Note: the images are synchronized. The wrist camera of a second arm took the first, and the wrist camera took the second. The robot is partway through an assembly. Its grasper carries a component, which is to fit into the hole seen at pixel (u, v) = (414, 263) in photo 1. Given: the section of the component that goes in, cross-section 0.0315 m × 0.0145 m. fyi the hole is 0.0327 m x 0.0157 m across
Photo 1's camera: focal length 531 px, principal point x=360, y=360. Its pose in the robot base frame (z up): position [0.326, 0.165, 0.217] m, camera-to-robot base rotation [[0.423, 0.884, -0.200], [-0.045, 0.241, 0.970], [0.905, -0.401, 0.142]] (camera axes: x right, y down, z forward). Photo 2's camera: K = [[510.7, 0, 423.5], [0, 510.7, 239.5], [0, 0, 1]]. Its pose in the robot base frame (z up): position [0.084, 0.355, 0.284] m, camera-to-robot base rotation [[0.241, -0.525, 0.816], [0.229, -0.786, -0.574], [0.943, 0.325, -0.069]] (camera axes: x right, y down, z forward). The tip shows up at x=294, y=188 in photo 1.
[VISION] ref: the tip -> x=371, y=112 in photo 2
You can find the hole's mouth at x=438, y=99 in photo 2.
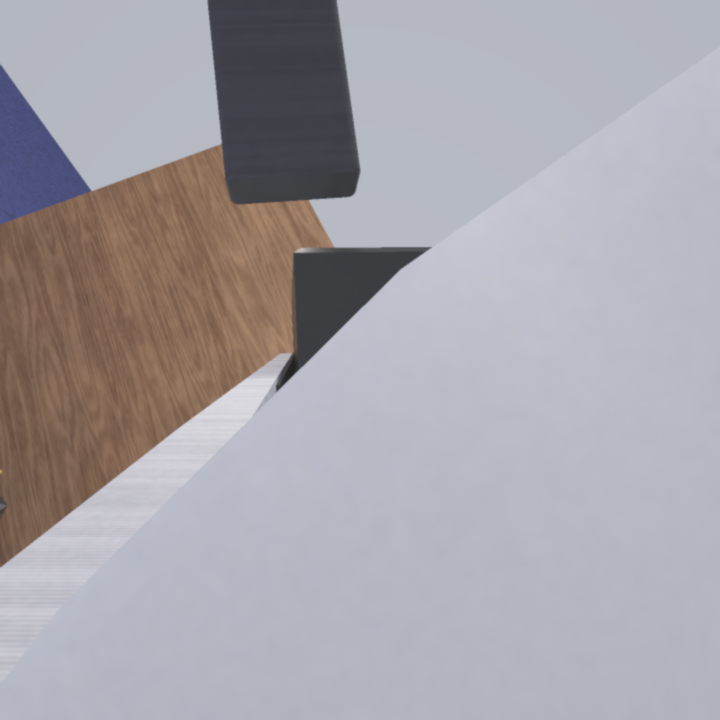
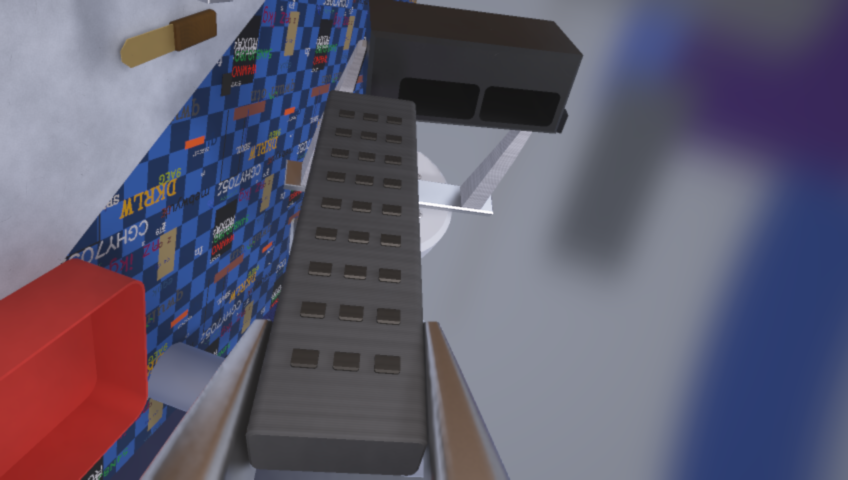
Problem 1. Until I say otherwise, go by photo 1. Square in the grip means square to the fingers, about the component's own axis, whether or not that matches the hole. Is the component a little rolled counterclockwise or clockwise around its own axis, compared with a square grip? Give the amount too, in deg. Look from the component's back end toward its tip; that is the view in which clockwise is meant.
6° clockwise
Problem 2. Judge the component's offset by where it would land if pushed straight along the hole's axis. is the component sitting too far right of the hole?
no
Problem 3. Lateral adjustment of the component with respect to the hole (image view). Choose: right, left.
Right
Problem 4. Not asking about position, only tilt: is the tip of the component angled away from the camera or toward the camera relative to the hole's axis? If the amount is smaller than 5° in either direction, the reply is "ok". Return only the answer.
ok
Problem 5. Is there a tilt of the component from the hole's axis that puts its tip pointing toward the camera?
no
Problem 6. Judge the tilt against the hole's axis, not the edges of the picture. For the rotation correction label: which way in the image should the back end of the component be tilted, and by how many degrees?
Right, 4°
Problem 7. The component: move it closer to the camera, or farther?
Farther
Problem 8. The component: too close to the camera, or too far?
Too close
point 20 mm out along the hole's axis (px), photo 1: x=408, y=186
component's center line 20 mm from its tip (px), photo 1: x=285, y=112
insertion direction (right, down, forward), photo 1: [0.06, 0.98, -0.17]
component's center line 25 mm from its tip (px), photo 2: x=367, y=149
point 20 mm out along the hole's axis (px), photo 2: x=444, y=123
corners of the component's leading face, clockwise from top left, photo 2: x=330, y=90, x=414, y=102, x=409, y=134, x=328, y=123
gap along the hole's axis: 19.8 mm
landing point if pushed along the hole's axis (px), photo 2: x=369, y=89
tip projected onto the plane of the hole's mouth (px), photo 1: x=297, y=266
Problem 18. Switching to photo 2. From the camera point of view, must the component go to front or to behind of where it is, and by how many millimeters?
To behind, 9.0 mm
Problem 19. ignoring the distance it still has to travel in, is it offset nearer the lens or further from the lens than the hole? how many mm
nearer the lens, 9.0 mm
